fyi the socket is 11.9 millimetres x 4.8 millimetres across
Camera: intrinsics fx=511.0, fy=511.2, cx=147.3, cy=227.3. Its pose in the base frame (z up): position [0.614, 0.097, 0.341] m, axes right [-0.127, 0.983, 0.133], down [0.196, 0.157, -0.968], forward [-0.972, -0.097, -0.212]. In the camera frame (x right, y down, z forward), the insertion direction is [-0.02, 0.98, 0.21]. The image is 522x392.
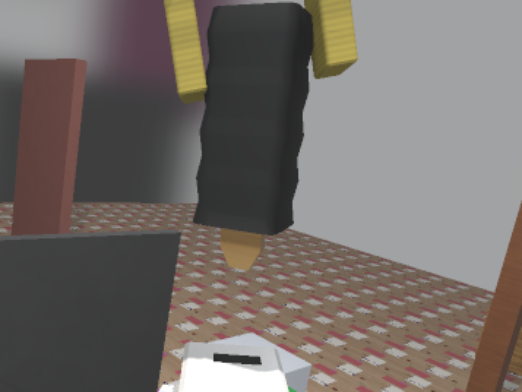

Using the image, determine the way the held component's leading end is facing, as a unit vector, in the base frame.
[-0.01, 0.08, -1.00]
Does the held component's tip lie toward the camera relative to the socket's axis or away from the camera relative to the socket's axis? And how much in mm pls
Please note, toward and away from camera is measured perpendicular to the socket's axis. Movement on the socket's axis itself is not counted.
Away, 5 mm
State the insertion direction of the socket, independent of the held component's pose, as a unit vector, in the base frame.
[-0.01, 0.12, -0.99]
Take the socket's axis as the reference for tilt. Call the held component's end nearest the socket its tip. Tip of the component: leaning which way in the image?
Left
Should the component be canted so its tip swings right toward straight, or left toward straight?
Right
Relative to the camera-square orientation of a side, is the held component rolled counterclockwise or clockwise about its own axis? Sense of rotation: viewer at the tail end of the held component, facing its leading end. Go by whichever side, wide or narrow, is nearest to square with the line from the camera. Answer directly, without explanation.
Clockwise
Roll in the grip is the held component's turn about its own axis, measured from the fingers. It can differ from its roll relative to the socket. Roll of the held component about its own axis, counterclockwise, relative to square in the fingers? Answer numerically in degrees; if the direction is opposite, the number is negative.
-23
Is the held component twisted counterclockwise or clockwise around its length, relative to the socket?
Clockwise
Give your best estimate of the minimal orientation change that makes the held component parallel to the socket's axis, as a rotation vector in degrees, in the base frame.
[2, 0, 0]
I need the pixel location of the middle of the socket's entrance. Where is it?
x=237, y=359
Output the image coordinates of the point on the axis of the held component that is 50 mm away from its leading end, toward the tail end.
x=259, y=62
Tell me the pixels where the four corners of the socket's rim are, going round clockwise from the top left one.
x=213, y=353, x=260, y=356, x=261, y=365, x=213, y=361
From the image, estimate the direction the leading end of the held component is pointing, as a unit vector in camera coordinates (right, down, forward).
[-0.05, 0.98, 0.21]
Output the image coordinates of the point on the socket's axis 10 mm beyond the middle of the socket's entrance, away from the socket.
x=239, y=322
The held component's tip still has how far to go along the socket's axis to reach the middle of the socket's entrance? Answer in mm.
23 mm
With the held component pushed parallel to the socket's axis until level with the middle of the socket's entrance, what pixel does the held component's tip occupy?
x=235, y=350
